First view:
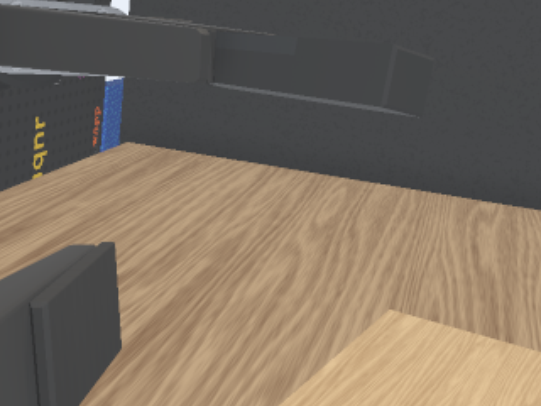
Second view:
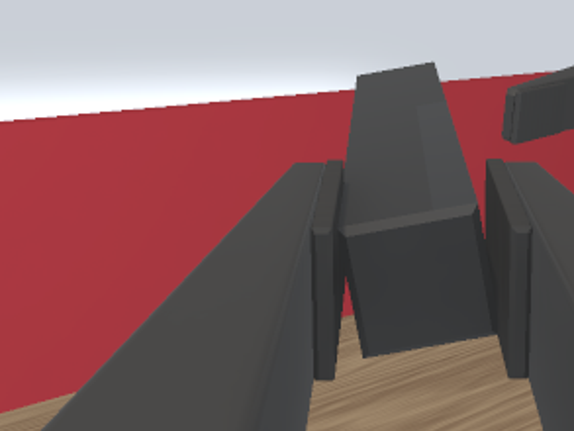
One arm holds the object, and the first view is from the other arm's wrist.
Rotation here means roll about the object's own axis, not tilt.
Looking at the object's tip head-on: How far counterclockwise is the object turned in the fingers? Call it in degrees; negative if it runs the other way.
-10
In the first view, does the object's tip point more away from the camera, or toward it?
Toward
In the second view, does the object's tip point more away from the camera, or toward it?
Away
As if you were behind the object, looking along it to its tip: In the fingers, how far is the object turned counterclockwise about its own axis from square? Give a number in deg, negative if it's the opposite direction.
10
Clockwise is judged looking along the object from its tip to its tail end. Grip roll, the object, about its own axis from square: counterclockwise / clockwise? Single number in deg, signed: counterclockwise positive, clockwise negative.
-10
